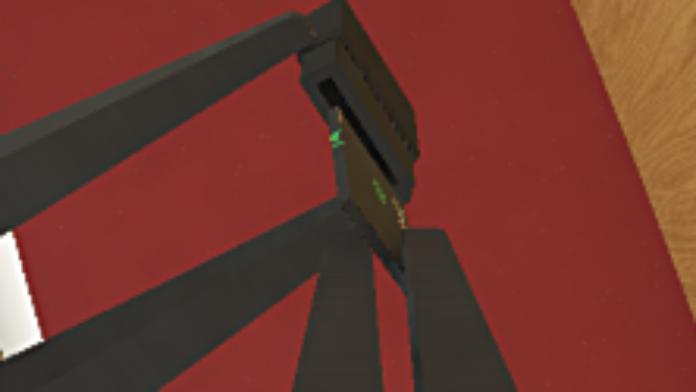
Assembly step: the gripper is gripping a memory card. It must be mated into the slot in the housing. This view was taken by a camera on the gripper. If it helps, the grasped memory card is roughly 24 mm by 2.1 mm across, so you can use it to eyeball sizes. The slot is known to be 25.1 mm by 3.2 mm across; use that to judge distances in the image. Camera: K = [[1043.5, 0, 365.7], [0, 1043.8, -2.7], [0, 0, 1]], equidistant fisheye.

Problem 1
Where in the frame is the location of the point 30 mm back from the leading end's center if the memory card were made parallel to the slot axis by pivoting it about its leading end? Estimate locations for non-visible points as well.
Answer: [366, 238]
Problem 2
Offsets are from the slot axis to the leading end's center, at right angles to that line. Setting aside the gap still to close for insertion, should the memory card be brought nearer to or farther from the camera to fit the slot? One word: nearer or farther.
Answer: nearer
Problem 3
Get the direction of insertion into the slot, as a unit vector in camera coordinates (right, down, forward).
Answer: [0.00, -0.26, 0.96]
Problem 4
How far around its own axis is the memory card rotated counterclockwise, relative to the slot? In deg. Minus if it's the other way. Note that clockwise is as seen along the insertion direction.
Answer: 0
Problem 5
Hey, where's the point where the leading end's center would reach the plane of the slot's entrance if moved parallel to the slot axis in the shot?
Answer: [366, 141]
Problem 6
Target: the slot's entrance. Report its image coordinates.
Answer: [358, 134]
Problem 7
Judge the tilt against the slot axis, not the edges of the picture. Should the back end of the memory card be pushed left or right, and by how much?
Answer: Left, 5°
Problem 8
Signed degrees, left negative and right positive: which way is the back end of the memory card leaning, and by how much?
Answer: +5°
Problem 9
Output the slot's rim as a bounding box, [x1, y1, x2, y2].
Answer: [316, 76, 399, 190]
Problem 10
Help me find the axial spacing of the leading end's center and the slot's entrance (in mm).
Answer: 8.4 mm
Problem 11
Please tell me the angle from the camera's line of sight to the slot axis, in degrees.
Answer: 23°
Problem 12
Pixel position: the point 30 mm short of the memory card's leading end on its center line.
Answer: [382, 248]
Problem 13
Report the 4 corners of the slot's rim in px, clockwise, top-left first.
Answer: [316, 84], [330, 76], [399, 182], [384, 190]
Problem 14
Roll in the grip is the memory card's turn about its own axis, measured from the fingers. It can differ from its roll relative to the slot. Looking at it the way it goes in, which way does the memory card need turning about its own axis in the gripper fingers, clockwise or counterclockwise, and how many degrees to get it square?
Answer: 31° clockwise
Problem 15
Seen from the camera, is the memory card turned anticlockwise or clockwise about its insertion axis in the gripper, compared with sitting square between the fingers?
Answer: Anticlockwise
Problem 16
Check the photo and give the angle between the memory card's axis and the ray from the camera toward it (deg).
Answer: 28°
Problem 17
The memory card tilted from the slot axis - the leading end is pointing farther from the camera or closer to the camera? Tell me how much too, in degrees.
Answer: Closer, 4°
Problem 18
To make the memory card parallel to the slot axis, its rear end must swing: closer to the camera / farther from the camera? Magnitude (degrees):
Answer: Closer, 4°
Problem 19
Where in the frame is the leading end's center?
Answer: [366, 159]
